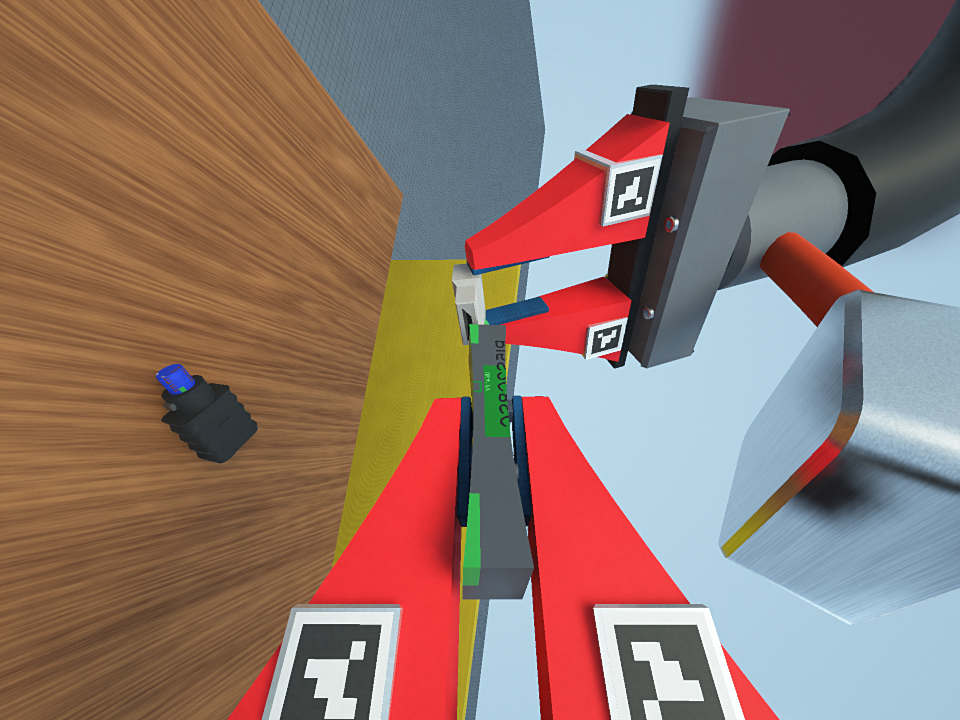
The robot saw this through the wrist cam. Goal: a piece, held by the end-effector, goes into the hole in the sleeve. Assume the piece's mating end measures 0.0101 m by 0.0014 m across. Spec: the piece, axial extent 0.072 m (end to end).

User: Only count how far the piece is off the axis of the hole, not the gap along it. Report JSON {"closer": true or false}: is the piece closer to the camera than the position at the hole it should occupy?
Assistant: {"closer": false}
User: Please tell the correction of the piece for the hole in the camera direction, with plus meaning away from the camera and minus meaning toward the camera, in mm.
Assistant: -0.6 mm
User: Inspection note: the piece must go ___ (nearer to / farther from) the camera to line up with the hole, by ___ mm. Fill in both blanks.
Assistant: Nearer to, 0.6 mm
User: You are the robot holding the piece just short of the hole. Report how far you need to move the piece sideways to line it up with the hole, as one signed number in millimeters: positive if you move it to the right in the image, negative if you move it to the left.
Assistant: -5.5 mm
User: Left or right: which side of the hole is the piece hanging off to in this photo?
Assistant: right
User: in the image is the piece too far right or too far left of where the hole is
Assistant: too far right
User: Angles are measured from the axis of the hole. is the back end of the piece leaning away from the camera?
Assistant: no
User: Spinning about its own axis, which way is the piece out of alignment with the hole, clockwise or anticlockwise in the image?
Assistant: It's out clockwise.
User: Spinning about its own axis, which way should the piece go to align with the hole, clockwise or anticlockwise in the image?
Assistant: It should go anticlockwise.
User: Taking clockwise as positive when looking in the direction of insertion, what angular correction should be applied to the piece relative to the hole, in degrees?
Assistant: -8.5°
